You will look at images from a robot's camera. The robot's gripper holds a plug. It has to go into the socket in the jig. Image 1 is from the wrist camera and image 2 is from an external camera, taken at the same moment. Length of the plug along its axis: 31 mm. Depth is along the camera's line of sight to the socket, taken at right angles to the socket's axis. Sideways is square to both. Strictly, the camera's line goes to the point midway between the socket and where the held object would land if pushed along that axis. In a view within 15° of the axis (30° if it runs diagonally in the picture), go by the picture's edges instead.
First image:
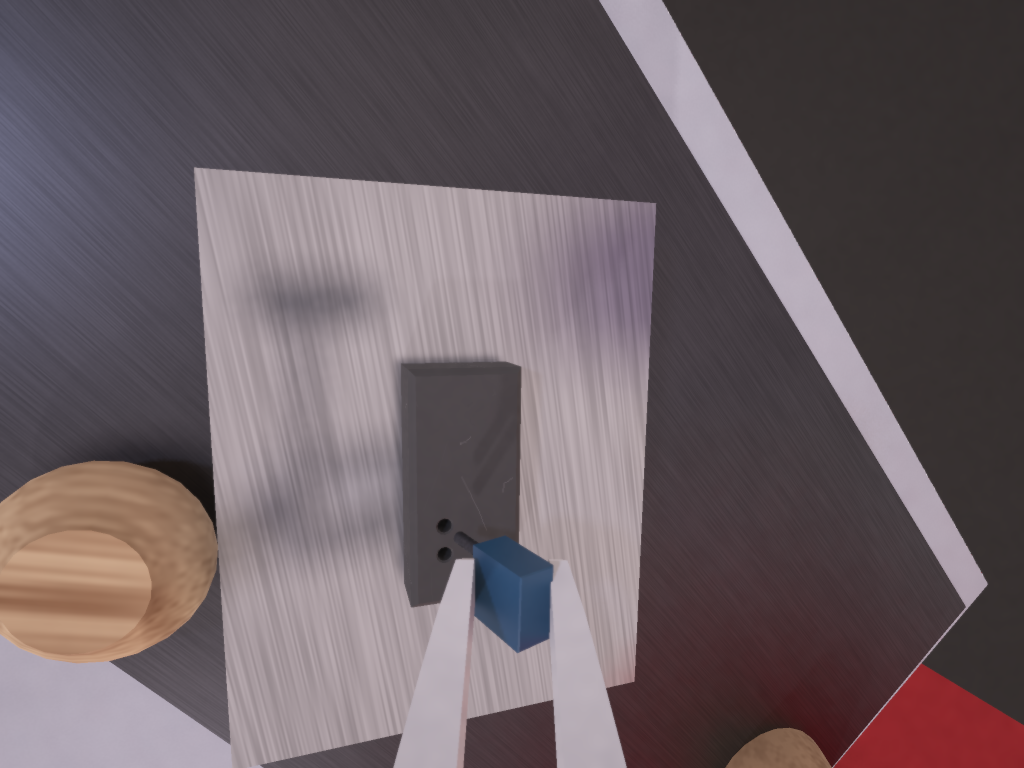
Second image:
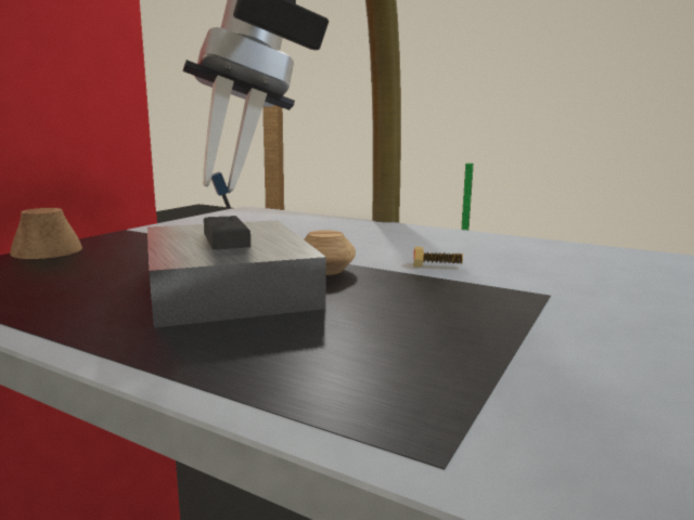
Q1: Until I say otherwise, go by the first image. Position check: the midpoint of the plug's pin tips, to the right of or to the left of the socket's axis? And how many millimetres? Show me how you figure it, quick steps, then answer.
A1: Tip at (458, 552), socket at (444, 540)
Gap along the axis ≈ 10.5 mm
Pushed straight in, it lands at (450, 536)
Its miss has a component of 6.5 px right
Scale that way ≈ 3.82 px/mm
Offset = 6.5 / 3.82 = 1.7 mm
Answer: Right, 1.7 mm

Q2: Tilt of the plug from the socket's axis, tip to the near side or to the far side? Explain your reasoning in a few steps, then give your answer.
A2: Tip at (458, 552)
30 mm back along its center line: (533, 607)
If it were straight, that would be at (492, 614)
The difference has a component of 21.1 px to the far side
At about 4.24 px/mm, that's 21.1 / 4.24 = 5.0 mm
Its back end leans asin(5.0 / 30) = 10° that way, so its tip points to the near side
Answer: Near side

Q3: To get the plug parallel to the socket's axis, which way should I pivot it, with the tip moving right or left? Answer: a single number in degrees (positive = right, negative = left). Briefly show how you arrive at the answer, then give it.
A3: Tip at (458, 552)
30 mm back along its center line: (533, 607)
If it were straight, that would be at (492, 614)
The difference has a component of 40.9 px right
At about 4.95 px/mm, that's 40.9 / 4.95 = 8.3 mm
Its back end leans asin(8.3 / 30) = 16° that way, so its tip points left
Answer: 16

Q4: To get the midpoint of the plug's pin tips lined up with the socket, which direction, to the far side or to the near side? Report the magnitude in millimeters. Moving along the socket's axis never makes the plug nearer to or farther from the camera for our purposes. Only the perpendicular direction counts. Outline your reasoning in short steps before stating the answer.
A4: The first image: tip at (458, 552), socket at (444, 540)
The second image: tip at (228, 207), socket at (230, 219)
Let g be the gap along the axis, d the offset away from the first image's camera, and s the offset to the right in the first image
s ≈ 1.7 mm
In the first image it looks 4.2 mm out along the axis: 0.44 g + 0.9 d - 0.01 s = 4.2
In the second image it looks 10.2 mm out along the axis: 0.98 g + 0.15 d - 0.1 s = 10.2
Solving: g = 10.7 mm, d = -0.5 mm
Answer: Far side, 0.5 mm
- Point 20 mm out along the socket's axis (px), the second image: (229, 196)
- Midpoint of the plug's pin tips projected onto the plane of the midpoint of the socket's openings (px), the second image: (229, 219)

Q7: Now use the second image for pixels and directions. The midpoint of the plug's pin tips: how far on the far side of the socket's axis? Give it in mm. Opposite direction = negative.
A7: -1.3

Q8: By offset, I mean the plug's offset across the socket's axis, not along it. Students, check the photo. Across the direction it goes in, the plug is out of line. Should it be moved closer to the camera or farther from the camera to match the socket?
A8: Farther
